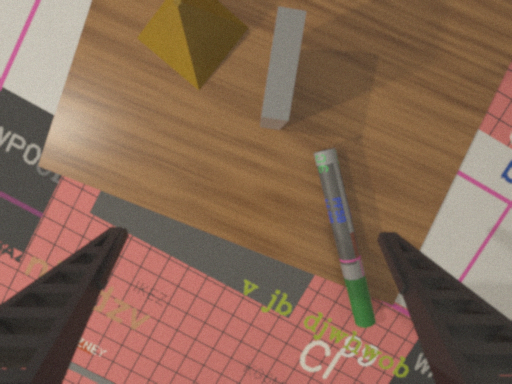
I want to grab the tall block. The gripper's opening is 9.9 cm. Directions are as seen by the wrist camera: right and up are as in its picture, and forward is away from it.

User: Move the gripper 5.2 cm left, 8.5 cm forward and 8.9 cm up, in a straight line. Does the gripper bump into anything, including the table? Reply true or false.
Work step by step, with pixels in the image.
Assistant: Path of the gripper's tip: [253, 233] to [177, 83]
Height above the table: 12.0 cm to 2.5 cm
After 8.4 cm, a finger hits the tall block at [287, 121].
Answer: true

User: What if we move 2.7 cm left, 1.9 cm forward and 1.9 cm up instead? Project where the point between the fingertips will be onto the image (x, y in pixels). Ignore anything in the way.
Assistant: [195, 186]

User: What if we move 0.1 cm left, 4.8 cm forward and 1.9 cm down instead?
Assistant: [252, 256]
